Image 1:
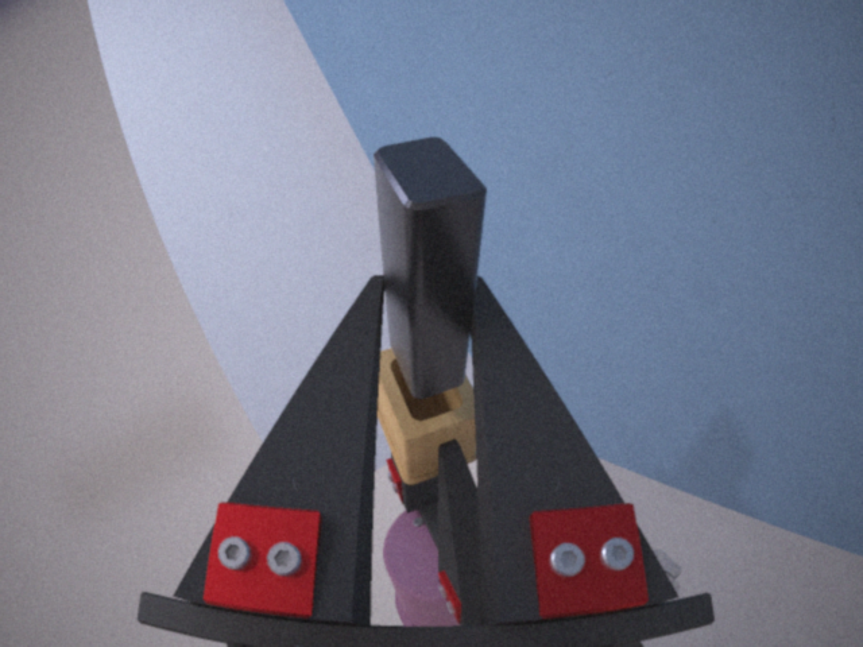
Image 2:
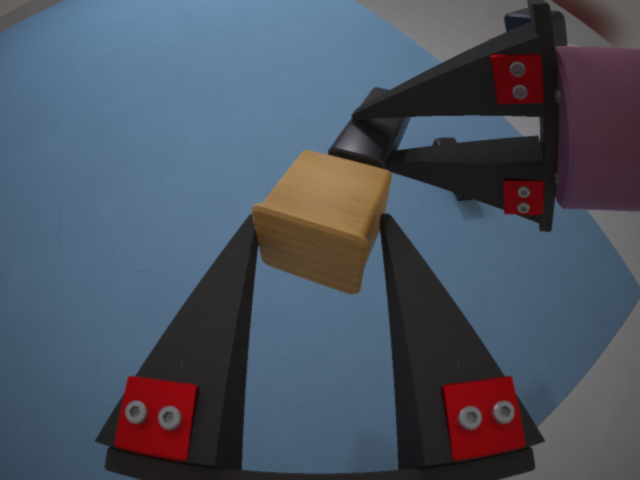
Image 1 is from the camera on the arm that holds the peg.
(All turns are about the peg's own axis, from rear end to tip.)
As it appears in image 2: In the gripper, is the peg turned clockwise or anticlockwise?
Clockwise
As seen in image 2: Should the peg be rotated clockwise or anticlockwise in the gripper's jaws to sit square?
Anticlockwise
